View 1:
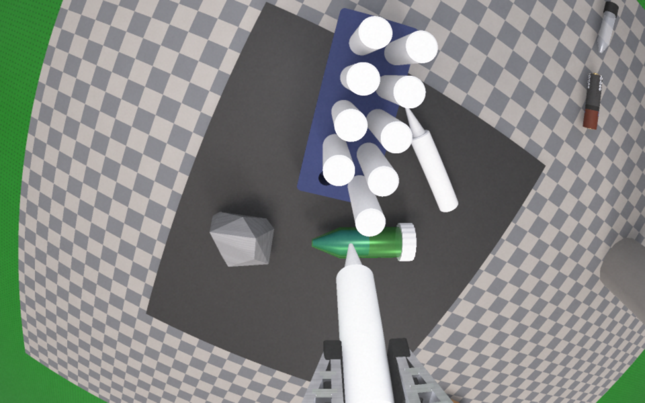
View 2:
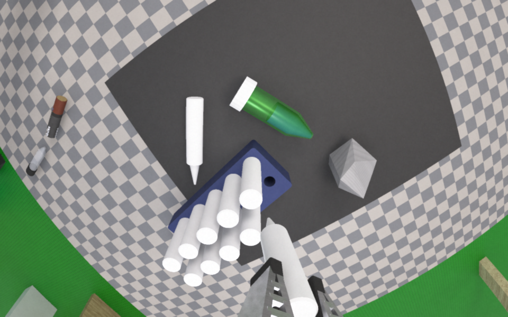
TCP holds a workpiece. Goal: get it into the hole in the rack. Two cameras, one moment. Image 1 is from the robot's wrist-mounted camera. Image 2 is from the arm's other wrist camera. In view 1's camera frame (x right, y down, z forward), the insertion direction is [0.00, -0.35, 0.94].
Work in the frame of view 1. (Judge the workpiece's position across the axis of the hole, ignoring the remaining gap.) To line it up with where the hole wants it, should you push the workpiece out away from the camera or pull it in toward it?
Pull in
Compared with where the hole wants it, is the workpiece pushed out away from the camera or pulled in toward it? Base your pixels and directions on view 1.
Pushed out
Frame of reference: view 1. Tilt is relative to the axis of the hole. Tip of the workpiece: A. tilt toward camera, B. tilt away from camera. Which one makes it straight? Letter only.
B
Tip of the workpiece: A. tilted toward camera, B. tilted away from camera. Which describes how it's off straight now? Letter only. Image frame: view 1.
A
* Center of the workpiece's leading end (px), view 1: (350, 245)
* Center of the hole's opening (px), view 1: (326, 178)
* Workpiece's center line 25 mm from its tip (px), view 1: (354, 278)
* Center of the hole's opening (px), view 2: (269, 181)
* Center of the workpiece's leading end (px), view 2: (268, 218)
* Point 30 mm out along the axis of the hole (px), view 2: (271, 196)
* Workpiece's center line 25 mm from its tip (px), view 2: (274, 236)
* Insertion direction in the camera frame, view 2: [0.00, -0.36, 0.93]
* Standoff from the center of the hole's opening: 86.6 mm
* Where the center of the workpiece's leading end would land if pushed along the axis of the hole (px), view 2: (264, 168)
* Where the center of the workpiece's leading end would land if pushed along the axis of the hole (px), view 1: (342, 190)
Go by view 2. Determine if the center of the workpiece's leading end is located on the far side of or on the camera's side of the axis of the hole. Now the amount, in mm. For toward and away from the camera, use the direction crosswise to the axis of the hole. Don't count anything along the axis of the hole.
14.3 mm to the camera's side
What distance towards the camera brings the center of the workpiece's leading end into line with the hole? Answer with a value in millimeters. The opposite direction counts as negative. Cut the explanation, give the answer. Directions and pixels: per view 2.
-14.3
